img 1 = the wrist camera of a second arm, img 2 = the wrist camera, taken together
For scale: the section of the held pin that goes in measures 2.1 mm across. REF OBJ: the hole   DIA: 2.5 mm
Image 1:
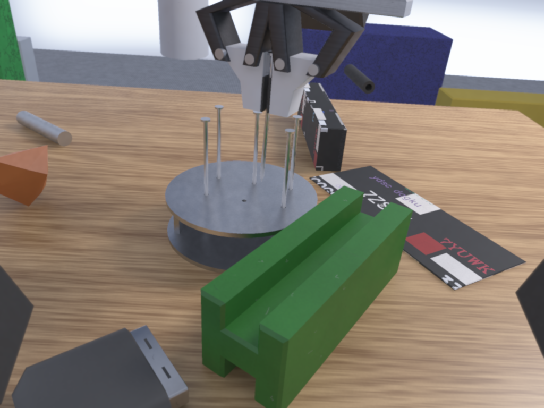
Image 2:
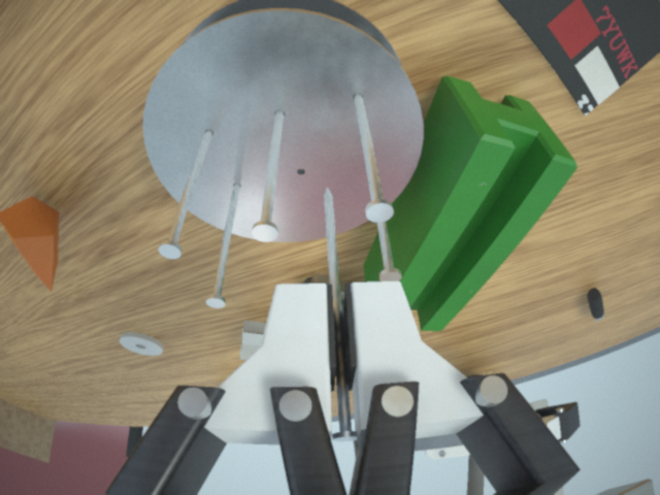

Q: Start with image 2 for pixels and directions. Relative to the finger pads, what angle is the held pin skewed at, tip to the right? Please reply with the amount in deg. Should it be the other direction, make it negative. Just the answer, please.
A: -1
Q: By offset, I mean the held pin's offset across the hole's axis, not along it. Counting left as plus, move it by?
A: 7.3 mm
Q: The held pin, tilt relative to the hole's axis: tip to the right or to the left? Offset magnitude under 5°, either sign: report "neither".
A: neither
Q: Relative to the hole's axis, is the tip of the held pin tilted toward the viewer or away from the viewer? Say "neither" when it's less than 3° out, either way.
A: neither
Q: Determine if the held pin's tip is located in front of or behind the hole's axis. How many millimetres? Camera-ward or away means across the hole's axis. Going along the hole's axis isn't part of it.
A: in front, 3.8 mm
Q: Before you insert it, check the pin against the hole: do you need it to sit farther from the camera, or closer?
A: Farther
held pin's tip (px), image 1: (261, 181)
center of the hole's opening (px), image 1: (244, 200)
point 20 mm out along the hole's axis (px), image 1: (245, 165)
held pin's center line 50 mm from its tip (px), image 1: (270, 80)
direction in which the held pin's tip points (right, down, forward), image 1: [-0.09, 0.87, 0.49]
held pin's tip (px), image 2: (327, 188)
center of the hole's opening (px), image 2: (301, 171)
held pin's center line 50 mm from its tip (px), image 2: (341, 373)
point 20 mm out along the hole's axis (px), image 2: (299, 222)
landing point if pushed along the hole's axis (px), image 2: (326, 161)
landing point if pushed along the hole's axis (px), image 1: (260, 201)
